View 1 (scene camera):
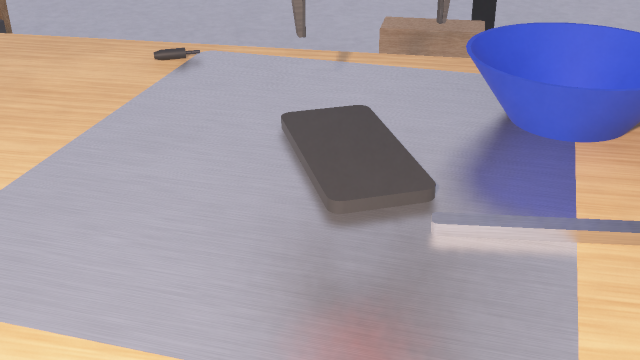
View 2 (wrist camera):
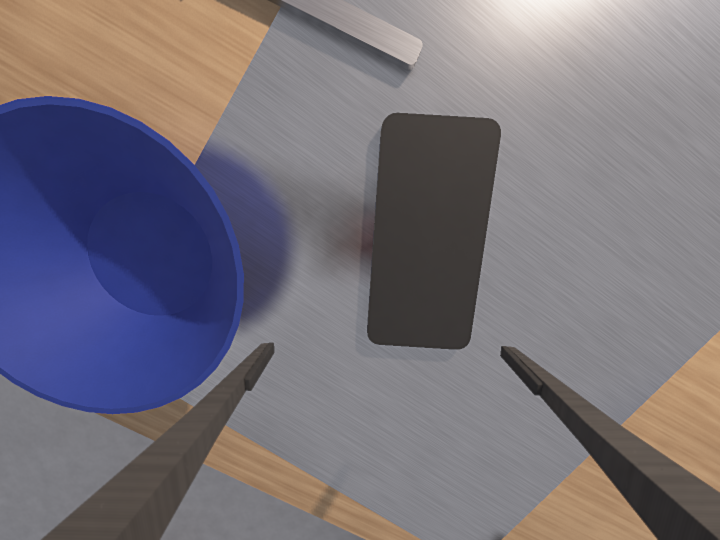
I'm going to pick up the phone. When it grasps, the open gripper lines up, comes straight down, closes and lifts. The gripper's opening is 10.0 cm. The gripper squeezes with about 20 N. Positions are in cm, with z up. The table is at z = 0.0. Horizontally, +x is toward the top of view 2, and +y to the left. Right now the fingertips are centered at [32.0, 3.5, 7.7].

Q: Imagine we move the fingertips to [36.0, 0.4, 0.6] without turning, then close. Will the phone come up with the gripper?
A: Yes
